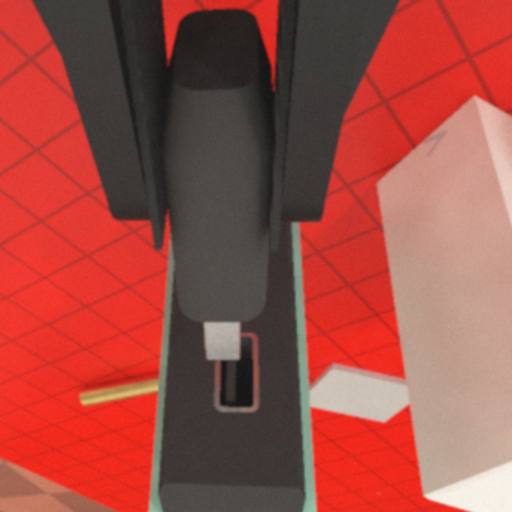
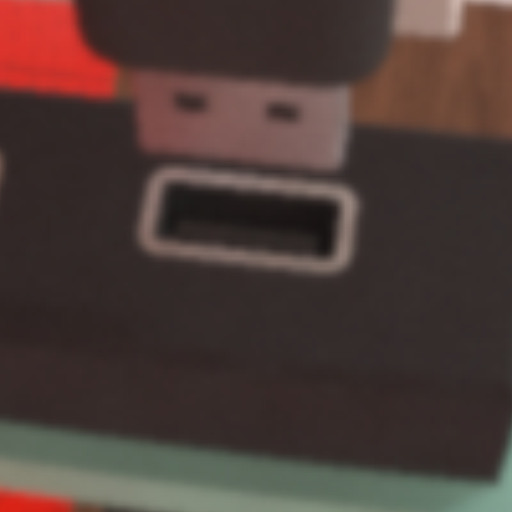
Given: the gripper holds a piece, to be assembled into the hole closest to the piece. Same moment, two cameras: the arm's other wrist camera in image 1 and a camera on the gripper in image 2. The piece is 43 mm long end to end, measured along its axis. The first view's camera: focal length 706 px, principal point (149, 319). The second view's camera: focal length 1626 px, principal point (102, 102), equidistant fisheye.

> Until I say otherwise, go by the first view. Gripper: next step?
Shift the piece 2 mm right. Then push it straight in.
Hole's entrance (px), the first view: (236, 371)
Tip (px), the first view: (223, 323)
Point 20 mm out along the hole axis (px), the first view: (236, 293)
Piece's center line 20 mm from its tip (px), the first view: (221, 225)
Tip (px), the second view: (245, 130)
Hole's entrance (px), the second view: (248, 219)
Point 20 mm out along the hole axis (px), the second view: (238, 41)
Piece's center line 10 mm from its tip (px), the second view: (239, 29)
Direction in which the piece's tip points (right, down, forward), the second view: [0.10, 0.57, 0.82]
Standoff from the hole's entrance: 14 mm
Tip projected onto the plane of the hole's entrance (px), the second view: (250, 243)
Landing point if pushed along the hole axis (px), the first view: (224, 373)
